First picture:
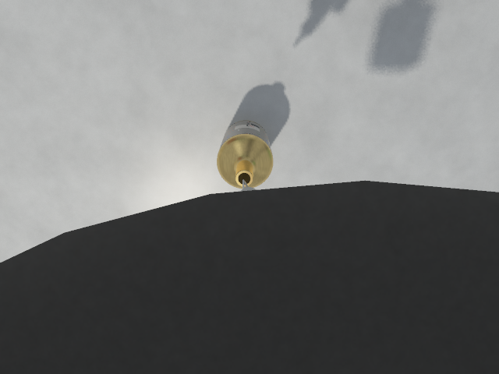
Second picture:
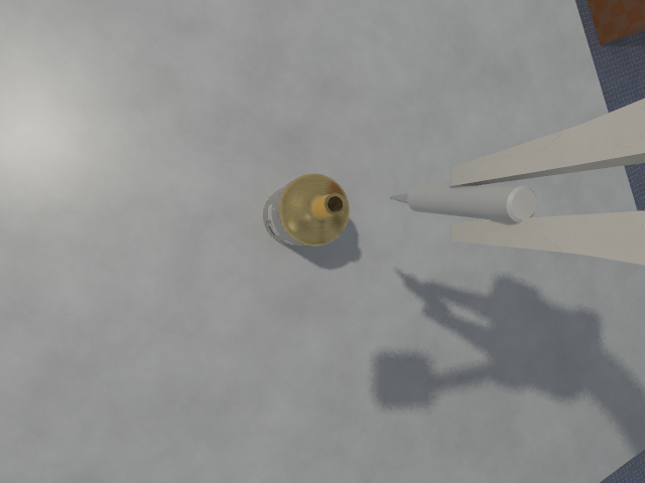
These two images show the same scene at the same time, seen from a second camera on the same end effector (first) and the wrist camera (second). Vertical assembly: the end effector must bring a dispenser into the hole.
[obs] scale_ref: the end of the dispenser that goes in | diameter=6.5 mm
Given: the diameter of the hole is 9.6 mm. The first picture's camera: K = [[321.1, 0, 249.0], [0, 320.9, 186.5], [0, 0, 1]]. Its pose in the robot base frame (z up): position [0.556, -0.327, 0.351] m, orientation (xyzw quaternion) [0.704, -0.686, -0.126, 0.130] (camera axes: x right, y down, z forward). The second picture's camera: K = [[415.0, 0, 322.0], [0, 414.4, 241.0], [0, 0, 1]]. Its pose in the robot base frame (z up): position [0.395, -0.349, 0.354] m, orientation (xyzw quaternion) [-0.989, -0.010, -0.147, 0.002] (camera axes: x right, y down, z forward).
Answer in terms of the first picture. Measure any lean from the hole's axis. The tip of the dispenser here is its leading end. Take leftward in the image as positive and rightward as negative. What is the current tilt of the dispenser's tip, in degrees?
7°

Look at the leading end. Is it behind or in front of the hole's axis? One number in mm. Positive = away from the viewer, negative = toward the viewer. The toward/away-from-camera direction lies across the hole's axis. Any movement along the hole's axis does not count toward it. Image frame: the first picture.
-14.4

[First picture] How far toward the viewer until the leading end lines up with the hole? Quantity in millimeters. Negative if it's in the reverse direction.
-14.4

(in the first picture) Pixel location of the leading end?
x=243, y=180

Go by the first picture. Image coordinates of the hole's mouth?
x=244, y=178

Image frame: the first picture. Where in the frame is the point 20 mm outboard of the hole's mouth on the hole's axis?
x=243, y=188

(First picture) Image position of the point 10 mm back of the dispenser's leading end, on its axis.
x=245, y=186

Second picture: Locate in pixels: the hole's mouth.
x=335, y=204

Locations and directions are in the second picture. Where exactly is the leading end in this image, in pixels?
x=390, y=197

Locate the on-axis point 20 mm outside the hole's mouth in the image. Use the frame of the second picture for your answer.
x=346, y=201

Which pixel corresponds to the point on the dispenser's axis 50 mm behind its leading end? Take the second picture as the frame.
x=448, y=200

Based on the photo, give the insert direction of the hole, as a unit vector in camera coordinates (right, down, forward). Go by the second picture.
[-0.29, 0.00, 0.96]

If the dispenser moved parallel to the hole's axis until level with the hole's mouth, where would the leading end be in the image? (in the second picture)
x=357, y=205

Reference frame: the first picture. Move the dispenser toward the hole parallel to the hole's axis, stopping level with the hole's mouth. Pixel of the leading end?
x=244, y=160

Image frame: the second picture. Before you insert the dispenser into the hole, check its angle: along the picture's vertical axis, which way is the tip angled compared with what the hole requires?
Up

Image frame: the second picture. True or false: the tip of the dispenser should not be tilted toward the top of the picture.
True
